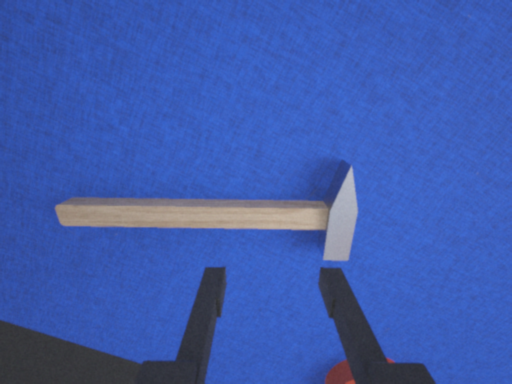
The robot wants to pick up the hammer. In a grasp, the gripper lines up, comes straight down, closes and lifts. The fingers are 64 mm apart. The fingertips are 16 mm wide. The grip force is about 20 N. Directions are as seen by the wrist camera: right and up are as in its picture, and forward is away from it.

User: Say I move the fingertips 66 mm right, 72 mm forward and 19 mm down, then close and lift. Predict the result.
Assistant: The fingers miss it, and close on air.

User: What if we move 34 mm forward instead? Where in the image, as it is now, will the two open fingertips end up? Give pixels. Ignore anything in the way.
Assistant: (231, 260) and (307, 260)

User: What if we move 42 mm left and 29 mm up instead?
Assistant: (165, 233) and (257, 233)

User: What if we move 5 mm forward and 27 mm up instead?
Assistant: (227, 234) and (316, 234)

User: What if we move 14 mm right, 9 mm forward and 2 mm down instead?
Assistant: (247, 273) and (334, 274)

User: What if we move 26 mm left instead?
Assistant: (189, 275) and (281, 275)

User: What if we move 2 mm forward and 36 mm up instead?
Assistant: (226, 222) and (318, 222)

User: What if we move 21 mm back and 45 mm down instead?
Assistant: (221, 362) and (328, 363)
